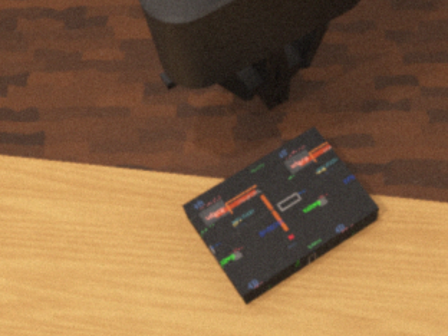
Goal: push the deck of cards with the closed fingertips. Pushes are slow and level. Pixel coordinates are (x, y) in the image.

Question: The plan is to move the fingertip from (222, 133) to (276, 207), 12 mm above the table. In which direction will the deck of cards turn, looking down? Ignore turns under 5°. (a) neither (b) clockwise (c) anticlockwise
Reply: a
